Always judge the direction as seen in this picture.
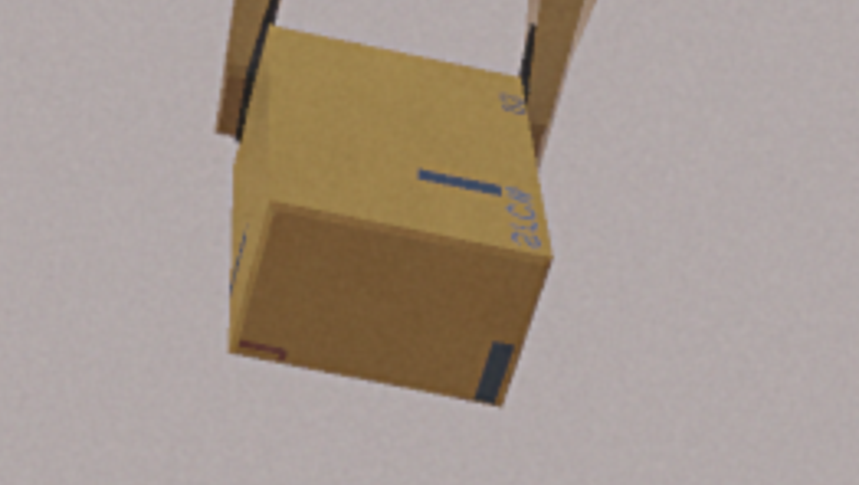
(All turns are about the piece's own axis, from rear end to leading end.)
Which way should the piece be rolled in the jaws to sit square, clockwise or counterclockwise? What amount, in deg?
4 degrees counterclockwise
